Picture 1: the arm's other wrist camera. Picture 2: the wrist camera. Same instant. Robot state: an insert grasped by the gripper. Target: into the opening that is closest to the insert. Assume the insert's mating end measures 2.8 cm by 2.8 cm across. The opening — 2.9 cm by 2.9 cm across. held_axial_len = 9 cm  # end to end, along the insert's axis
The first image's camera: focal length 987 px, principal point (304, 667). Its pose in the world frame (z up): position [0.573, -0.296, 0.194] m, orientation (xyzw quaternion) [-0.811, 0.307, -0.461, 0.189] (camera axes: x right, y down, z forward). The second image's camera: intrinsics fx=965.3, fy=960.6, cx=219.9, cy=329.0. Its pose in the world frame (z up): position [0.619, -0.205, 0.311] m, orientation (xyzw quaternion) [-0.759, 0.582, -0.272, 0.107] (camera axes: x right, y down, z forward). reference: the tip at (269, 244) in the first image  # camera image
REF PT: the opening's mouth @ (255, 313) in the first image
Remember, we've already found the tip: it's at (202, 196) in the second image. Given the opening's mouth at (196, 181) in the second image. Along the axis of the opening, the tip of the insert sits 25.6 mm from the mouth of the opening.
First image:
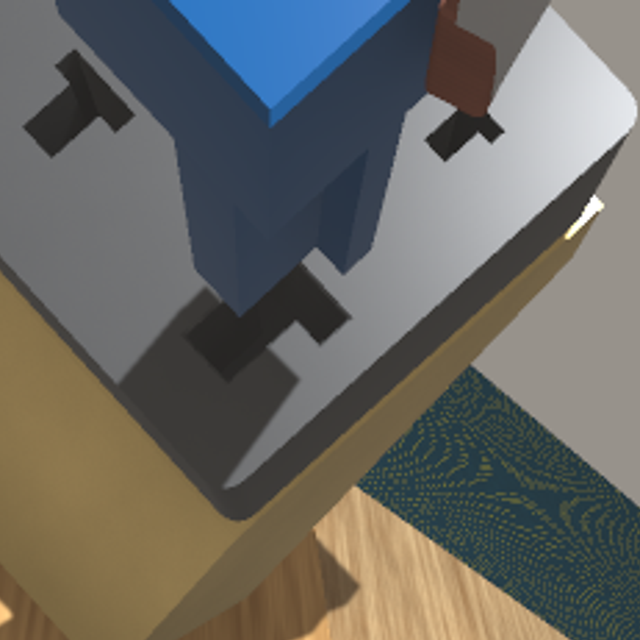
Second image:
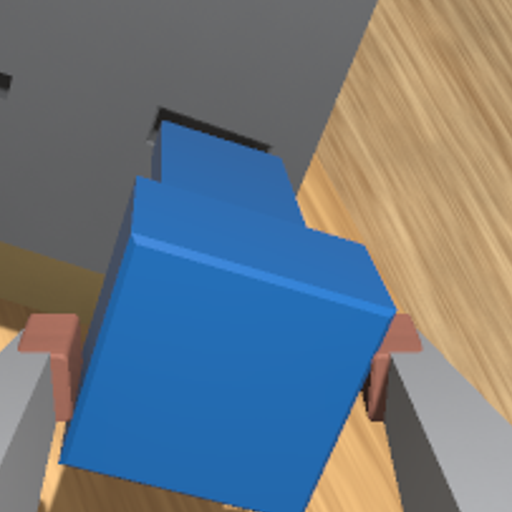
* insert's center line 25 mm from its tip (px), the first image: (271, 178)
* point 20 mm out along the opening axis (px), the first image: (249, 274)
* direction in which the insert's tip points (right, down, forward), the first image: [-0.04, 0.02, 1.00]
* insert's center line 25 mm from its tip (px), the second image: (206, 235)
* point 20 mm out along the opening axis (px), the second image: (194, 208)
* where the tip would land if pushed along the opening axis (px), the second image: (204, 162)
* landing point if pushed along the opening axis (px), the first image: (274, 297)

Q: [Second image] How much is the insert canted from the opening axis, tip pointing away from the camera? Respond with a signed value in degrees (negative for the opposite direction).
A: 1

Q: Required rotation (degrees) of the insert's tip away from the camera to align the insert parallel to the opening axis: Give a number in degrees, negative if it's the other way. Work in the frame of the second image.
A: -1

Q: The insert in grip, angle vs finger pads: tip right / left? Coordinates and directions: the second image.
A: left

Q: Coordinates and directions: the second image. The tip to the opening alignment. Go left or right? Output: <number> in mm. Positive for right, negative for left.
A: -2

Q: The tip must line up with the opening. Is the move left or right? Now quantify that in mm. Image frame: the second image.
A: 2 mm left

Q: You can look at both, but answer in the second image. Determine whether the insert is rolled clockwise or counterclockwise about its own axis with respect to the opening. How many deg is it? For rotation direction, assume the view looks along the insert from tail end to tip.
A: 1° counterclockwise

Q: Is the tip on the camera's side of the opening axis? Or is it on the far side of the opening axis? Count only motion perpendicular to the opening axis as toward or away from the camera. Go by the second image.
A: camera's side

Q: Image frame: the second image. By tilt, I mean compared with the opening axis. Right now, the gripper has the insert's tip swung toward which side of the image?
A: Left

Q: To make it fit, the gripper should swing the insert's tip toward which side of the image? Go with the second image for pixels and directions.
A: Right
